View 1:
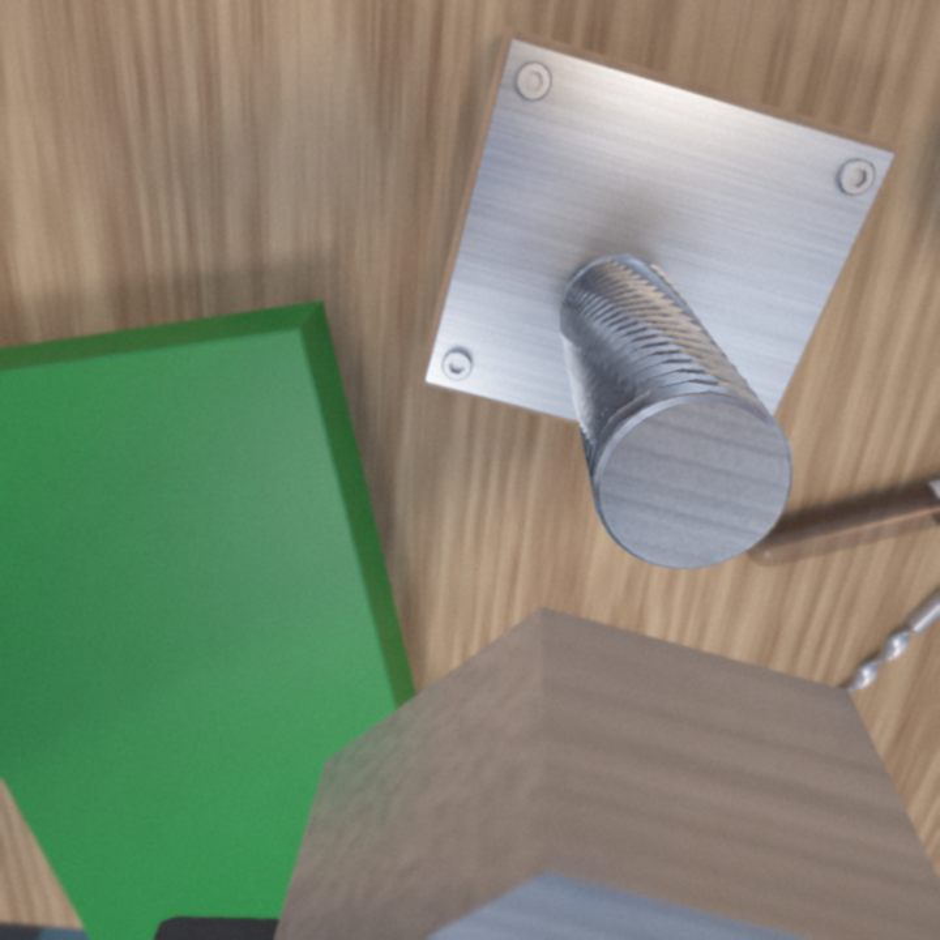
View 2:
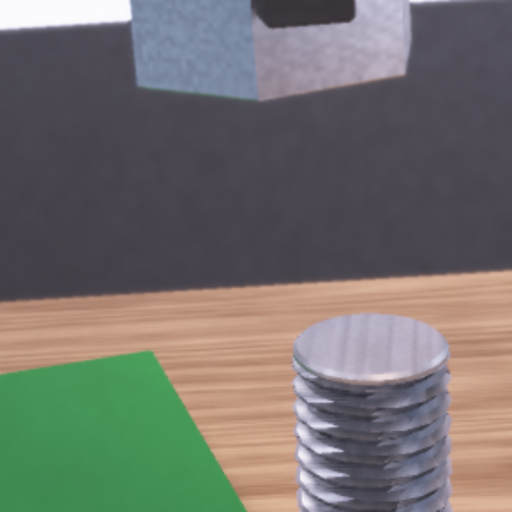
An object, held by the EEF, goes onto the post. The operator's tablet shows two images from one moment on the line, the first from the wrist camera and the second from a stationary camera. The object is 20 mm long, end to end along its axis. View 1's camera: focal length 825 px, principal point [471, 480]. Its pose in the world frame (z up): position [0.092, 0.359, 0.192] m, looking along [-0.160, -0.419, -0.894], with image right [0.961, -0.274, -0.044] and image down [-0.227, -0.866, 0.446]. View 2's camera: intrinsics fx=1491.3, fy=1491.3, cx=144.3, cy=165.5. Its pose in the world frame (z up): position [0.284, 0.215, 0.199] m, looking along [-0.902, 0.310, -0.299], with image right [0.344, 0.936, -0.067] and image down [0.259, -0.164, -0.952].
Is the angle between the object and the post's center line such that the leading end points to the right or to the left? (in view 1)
Right

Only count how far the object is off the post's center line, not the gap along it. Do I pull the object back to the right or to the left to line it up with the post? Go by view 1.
right

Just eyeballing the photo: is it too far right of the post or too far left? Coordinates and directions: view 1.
It's too far left.

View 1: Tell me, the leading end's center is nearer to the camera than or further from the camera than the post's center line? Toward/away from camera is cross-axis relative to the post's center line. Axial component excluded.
Further

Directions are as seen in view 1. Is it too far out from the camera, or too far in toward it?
Too far out from the camera, 5 mm.
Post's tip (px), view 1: [693, 488]
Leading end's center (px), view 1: [598, 826]
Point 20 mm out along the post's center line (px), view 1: [734, 584]
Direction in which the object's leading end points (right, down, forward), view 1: [0.07, -0.47, 0.88]
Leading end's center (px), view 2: [278, 64]
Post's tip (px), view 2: [369, 342]
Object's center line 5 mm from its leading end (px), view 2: [275, 31]
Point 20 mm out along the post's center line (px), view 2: [366, 216]
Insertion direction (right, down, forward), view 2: [0.07, 0.95, 0.30]
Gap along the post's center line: 40 mm
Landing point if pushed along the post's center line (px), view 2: [288, 312]
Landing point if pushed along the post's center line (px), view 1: [568, 558]
